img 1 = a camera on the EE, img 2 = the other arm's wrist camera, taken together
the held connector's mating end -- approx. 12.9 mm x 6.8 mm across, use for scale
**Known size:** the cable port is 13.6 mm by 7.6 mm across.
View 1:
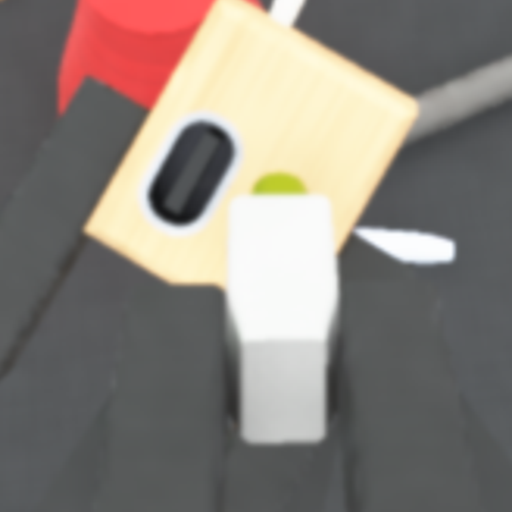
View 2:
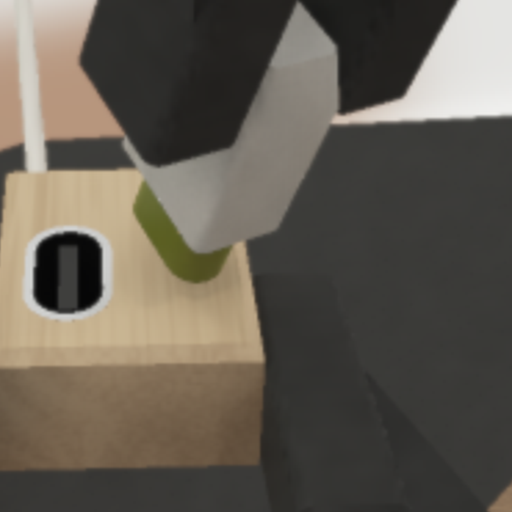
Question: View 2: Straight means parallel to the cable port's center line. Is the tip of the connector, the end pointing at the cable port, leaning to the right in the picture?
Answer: No

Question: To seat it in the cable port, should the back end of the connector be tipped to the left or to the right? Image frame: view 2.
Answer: left

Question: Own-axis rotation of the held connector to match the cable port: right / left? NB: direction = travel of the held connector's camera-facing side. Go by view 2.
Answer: Left

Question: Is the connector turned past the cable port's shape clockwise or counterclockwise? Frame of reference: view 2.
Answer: counterclockwise

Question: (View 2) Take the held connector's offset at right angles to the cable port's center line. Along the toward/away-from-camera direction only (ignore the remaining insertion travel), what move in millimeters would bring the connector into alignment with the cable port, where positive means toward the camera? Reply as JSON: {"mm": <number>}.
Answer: {"mm": 1.5}

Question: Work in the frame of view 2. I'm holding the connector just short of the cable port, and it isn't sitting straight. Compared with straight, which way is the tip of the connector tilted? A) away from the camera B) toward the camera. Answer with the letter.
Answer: A

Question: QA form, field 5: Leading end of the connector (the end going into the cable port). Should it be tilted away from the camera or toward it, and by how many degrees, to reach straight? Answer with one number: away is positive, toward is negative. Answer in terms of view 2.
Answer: -14°
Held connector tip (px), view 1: [278, 220]
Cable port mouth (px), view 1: [191, 173]
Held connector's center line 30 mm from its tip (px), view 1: [283, 370]
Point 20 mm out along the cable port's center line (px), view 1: [164, 201]
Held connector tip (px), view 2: [176, 235]
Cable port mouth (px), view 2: [68, 271]
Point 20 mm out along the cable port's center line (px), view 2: [62, 118]
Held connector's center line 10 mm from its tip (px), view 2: [202, 177]
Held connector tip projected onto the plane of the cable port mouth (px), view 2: [176, 261]
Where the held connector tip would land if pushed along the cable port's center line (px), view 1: [281, 214]

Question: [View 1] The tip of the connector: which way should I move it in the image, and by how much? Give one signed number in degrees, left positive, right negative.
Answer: -5°

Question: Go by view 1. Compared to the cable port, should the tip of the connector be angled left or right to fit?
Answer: Right.
